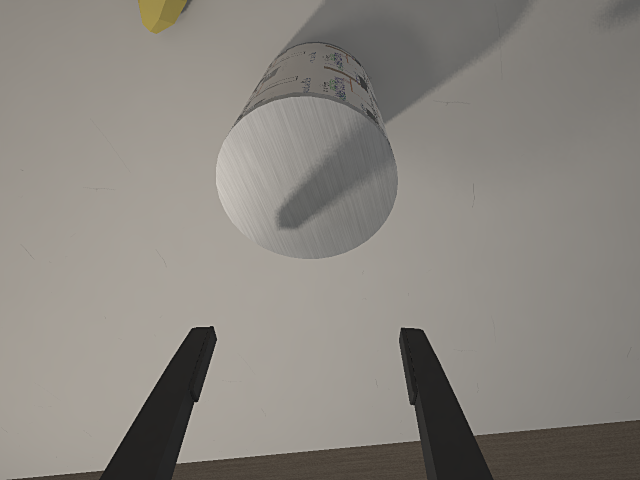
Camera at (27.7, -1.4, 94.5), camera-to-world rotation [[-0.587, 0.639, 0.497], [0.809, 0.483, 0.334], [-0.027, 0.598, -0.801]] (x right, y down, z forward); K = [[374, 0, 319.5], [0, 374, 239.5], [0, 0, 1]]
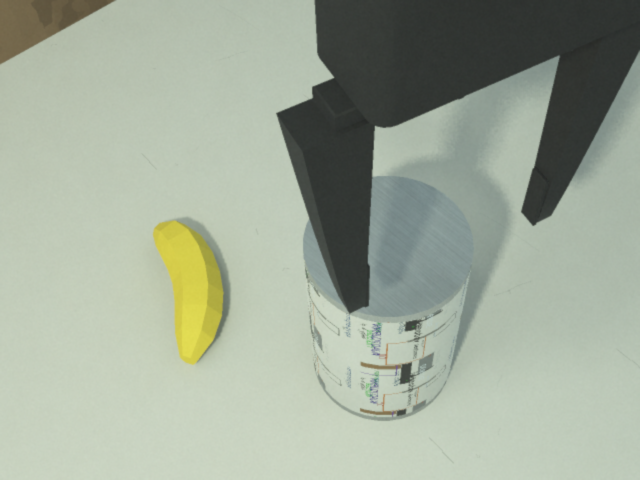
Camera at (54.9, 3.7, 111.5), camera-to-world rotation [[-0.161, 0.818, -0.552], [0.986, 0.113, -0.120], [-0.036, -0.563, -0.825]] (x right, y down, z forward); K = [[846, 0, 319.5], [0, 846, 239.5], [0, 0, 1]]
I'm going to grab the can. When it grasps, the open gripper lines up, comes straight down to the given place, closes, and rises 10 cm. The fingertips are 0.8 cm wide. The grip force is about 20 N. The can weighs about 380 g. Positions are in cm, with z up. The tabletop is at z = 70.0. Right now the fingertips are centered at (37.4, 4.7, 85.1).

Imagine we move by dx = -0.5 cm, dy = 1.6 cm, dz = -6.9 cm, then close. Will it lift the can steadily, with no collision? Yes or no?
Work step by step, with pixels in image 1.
Open fingertips: (279, 238) and (410, 238)
Their height above the table: 8.2 cm
Way in: clear.
Between the pads: nothing. They close 0.5 cm to the side of it.
Answer: No
